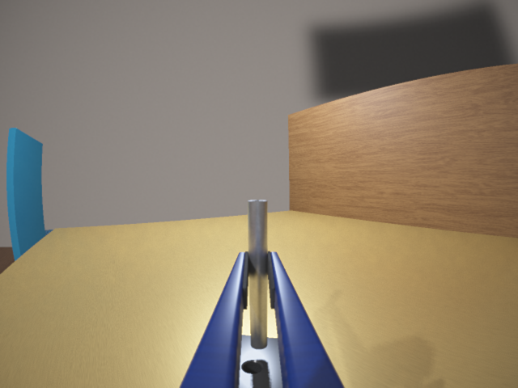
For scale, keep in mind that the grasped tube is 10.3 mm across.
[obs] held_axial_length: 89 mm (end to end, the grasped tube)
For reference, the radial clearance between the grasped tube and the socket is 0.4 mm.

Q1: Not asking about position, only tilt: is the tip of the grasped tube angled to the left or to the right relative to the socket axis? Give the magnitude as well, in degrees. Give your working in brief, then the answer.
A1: Tip at x=259, y=344
50 mm back along its center line: x=258, y=272
If it were straight, that would be at x=258, y=272
The difference has a component of 0.0 px to the right
At about 1.85 px/mm, that's 0.0 / 1.85 = 0.0 mm
Its upper end leans asin(0.0 / 50) = 0° that way
Answer: 0°
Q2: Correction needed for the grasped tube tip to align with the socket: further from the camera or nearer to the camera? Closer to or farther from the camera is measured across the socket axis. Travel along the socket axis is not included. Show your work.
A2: Tip at x=259, y=344, socket at x=252, y=366
Gap along the axis ≈ 9.1 mm
Pushed straight in, it lands at x=259, y=355
Its miss has a component of 11.4 px further from the camera
Scale that way ≈ 1.02 px/mm
Offset = 11.4 / 1.02 = 11.2 mm
Answer: Nearer
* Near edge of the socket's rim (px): x=252, y=372
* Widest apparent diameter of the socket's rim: 19 px
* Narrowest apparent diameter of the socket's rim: 12 px
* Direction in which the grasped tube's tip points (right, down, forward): [0.01, 1.00, 0.05]
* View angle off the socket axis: 46°
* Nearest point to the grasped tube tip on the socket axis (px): x=251, y=356
